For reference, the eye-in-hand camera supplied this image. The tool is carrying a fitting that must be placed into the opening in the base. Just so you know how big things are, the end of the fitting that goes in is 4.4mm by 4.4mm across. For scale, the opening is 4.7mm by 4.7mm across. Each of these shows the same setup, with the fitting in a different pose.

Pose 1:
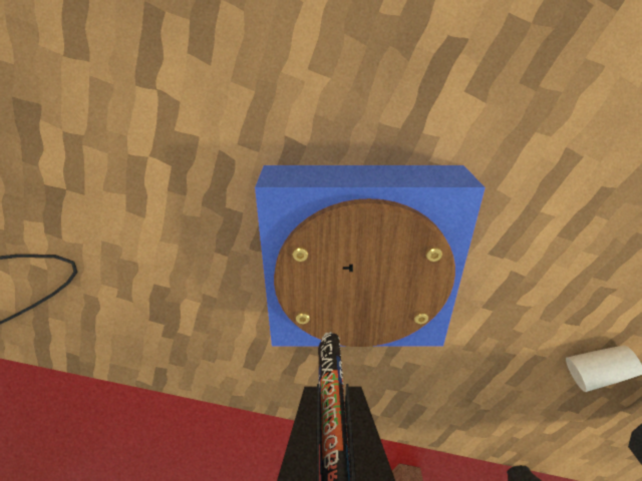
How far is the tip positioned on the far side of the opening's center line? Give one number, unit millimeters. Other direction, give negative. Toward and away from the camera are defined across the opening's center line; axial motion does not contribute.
1.6
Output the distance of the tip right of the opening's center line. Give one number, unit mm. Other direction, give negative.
-9.8
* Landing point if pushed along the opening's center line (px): [326, 272]
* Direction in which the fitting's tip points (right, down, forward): [-0.02, -0.53, 0.85]
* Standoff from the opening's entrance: 37.7 mm

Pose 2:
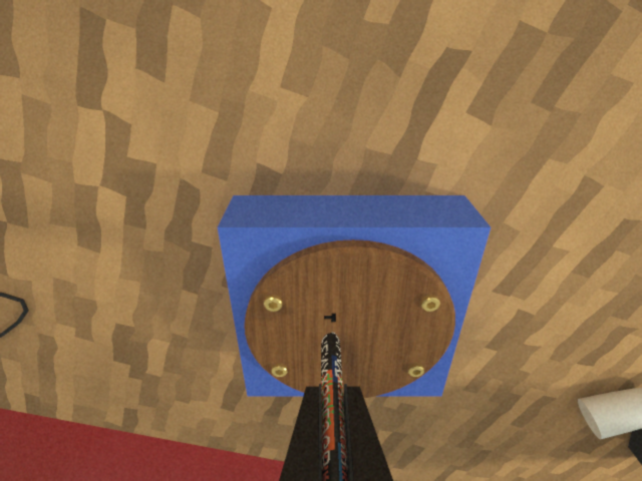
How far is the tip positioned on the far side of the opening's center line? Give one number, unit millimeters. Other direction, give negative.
0.0
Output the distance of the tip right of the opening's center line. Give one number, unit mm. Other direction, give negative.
0.0
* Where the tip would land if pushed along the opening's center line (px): [329, 317]
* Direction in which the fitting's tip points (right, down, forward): [0.00, -0.53, 0.85]
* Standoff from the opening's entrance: 8.5 mm
